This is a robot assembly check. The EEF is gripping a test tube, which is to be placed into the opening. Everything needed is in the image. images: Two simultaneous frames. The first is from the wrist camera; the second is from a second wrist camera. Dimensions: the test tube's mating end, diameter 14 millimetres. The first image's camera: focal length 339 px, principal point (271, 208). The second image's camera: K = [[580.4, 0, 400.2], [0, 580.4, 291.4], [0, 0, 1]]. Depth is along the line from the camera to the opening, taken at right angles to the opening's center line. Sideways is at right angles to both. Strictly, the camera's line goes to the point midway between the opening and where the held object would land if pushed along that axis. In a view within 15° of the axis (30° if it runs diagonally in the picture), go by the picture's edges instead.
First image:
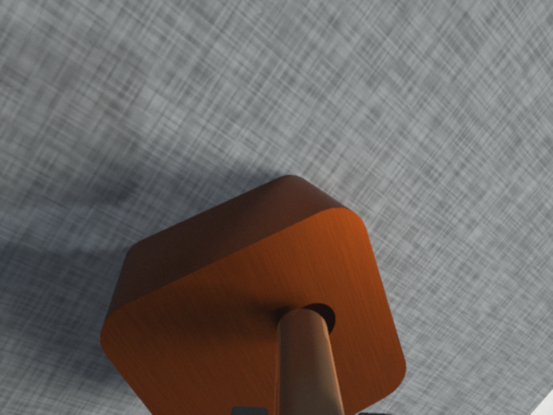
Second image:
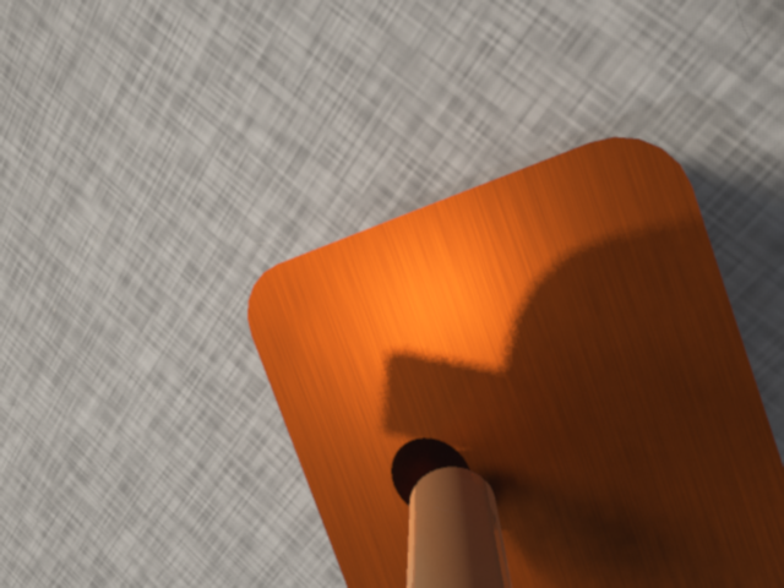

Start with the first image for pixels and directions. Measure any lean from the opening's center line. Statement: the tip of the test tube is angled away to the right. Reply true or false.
true

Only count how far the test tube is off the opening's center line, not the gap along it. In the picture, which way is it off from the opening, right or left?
left

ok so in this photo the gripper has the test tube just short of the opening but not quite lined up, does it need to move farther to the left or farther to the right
farther to the right

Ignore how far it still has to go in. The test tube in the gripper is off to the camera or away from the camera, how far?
To the camera, 3.6 mm.

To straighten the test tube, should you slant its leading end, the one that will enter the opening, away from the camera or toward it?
toward
